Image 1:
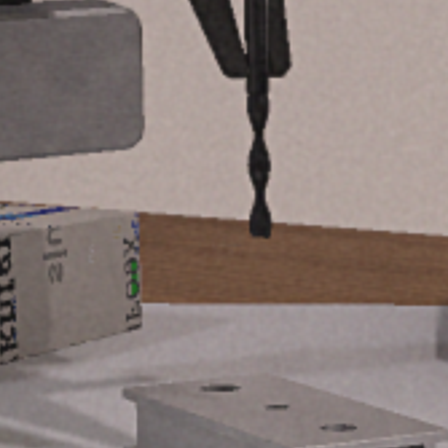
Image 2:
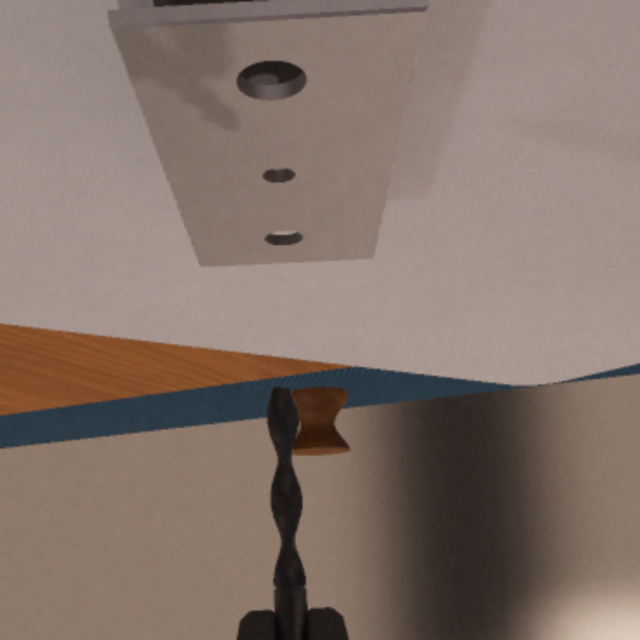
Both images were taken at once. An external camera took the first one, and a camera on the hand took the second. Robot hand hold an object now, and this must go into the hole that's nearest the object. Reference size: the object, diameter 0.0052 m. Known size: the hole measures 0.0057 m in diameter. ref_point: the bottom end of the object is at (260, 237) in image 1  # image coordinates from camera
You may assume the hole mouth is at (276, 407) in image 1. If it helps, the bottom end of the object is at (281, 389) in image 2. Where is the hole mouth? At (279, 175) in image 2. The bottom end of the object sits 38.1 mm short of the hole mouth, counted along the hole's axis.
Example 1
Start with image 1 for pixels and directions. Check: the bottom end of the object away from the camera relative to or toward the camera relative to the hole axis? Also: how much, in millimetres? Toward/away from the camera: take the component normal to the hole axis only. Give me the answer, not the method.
Away, 3.5 mm
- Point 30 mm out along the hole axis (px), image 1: (274, 275)
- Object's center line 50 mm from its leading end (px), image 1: (256, 9)
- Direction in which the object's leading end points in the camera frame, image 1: [0.01, 0.97, 0.23]
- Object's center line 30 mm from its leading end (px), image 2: (289, 576)
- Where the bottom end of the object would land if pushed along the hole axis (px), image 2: (272, 163)
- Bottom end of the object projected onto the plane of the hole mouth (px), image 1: (264, 404)
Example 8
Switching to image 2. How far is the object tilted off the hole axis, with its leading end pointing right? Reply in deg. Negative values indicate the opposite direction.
0
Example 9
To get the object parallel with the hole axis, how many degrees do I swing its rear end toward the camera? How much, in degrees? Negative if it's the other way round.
0
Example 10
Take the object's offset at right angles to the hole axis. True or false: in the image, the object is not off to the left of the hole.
False
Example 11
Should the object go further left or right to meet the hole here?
right
